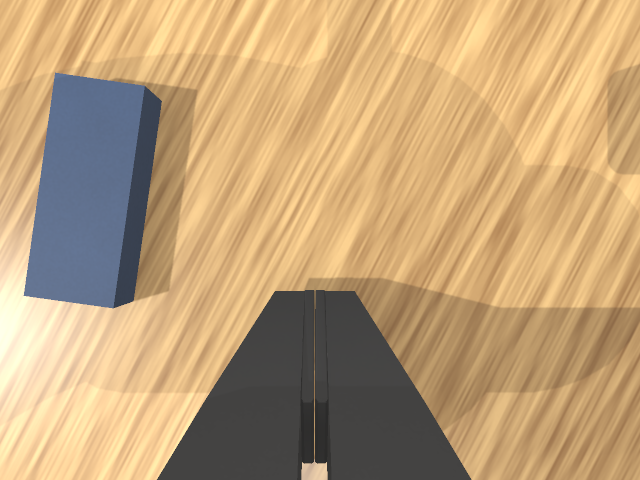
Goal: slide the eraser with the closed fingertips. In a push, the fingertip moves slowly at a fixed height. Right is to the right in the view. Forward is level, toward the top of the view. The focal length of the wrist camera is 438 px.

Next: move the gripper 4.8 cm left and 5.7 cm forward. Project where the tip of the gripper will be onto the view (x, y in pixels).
(109, 75)

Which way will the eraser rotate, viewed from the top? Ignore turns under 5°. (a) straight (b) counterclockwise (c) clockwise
b
